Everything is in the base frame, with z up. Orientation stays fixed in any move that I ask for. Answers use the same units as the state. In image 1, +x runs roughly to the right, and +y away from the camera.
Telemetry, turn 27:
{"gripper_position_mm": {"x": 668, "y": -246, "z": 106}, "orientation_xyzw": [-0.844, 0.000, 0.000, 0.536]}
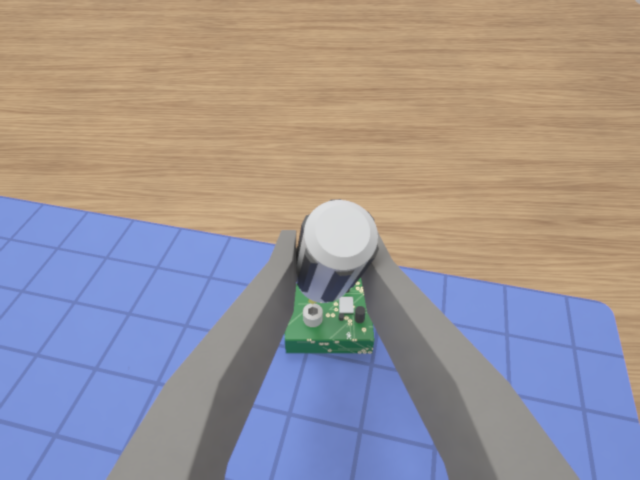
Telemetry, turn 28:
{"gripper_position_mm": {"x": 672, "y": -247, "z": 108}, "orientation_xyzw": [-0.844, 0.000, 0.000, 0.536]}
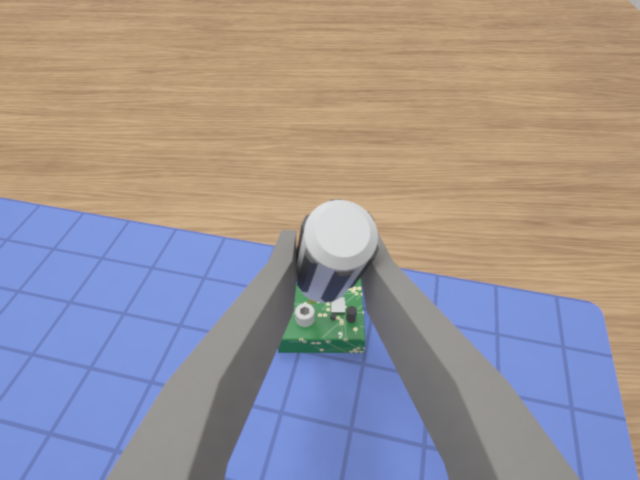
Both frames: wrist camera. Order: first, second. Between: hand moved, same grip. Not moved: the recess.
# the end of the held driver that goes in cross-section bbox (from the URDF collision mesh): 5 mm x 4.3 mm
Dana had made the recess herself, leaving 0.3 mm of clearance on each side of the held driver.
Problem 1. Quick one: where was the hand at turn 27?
{"x": 668, "y": -246, "z": 106}
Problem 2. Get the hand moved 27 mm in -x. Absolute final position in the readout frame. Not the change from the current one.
{"x": 645, "y": -247, "z": 108}
